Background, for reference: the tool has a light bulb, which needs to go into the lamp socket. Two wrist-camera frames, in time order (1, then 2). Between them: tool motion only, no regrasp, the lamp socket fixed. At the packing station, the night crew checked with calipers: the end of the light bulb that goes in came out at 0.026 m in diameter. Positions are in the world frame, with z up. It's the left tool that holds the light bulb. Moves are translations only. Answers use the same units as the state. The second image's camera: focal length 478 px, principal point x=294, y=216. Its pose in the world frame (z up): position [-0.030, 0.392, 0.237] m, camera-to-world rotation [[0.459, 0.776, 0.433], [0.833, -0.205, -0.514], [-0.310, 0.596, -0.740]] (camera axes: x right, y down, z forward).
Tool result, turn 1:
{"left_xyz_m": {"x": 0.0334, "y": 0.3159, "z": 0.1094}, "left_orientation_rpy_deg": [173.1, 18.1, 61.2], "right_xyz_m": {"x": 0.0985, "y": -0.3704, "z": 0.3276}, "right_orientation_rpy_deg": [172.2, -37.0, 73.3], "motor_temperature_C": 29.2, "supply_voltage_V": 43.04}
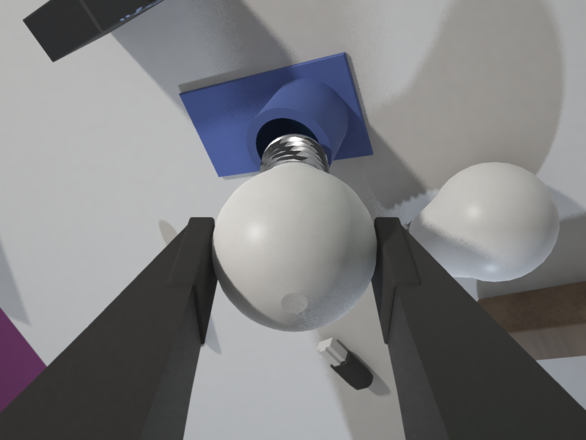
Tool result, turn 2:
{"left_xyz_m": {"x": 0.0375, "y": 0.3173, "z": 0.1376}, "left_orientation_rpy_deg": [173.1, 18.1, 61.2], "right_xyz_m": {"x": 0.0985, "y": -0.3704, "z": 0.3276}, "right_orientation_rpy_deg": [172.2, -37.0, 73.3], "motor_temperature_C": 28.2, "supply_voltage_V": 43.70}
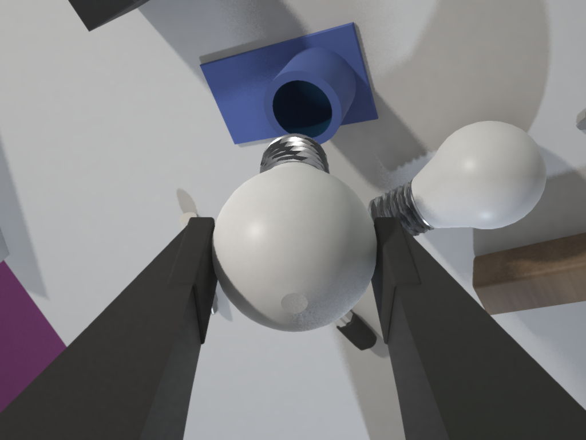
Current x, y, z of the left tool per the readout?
{"x": 0.0375, "y": 0.3173, "z": 0.1376}
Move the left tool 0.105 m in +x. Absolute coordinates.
{"x": 0.1425, "y": 0.3173, "z": 0.1376}
